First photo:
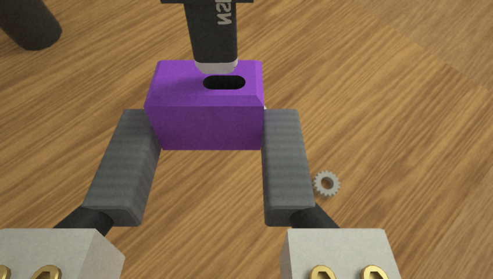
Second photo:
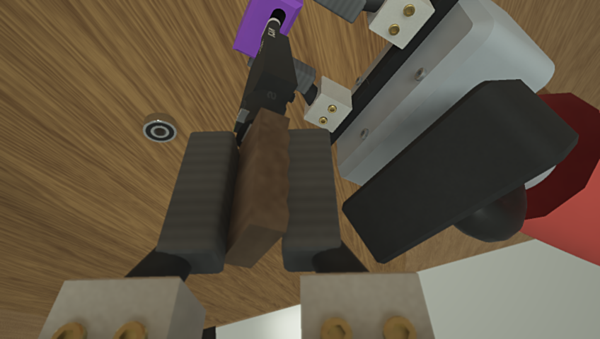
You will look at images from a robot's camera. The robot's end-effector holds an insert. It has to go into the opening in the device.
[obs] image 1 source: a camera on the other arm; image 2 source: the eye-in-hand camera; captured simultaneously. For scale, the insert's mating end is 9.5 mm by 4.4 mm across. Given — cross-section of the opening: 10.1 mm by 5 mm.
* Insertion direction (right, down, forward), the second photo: [0.01, -0.75, 0.66]
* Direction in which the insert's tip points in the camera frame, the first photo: [0.00, 0.58, 0.81]
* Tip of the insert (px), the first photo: [217, 68]
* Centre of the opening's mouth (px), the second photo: [275, 21]
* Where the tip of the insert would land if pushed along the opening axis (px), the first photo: [218, 79]
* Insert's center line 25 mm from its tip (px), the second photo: [267, 67]
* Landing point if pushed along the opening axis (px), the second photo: [271, 24]
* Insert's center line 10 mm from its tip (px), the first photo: [212, 28]
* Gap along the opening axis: 0.0032 m
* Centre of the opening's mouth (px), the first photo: [224, 82]
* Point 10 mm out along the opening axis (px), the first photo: [221, 44]
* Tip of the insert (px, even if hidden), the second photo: [271, 28]

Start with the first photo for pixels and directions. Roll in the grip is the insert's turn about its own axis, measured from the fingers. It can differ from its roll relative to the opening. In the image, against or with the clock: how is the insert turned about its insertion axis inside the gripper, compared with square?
with the clock

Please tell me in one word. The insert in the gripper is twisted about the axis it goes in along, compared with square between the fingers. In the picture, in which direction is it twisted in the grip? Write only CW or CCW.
CW

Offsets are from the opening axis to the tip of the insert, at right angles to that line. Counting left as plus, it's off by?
1.3 mm

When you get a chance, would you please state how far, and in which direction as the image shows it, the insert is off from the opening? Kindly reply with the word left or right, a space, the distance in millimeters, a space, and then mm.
left 1.3 mm
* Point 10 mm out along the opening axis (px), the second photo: [274, 35]

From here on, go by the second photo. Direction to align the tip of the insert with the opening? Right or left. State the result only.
Right

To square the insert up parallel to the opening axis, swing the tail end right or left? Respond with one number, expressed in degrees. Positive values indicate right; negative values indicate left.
-1
